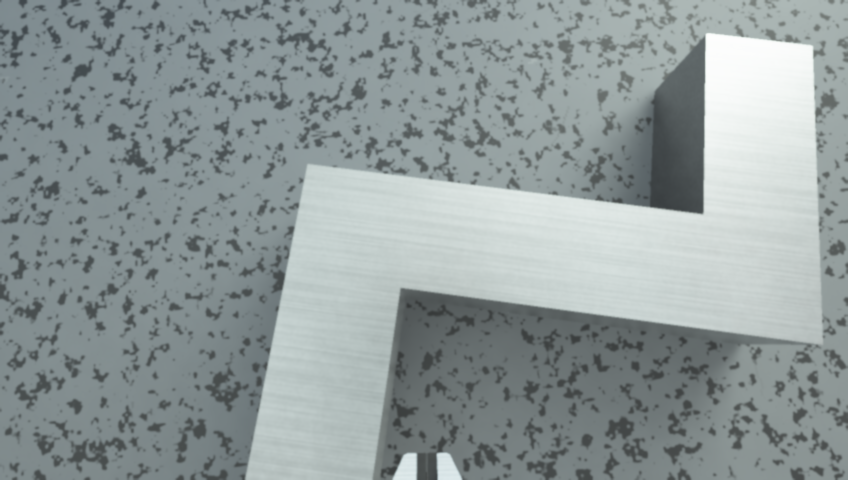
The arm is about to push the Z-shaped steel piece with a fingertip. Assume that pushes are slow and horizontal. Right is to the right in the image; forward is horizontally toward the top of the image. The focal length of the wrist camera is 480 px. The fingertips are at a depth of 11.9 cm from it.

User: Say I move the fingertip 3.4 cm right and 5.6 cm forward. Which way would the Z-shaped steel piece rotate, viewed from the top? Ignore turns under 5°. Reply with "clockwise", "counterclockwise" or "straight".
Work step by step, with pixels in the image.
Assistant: The push goes from (426, 461) to (549, 241).
In the image, it goes mostly up.
The center of mass is at (539, 260).
The push's line passes through the center of mass.
Pushing up, through the center of mass, slides it with almost no turn.
Answer: straight

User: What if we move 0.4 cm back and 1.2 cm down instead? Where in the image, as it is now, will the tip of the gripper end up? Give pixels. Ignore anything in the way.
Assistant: (426, 467)

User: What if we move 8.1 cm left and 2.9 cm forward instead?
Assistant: (118, 341)

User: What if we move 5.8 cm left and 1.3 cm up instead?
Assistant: (166, 475)
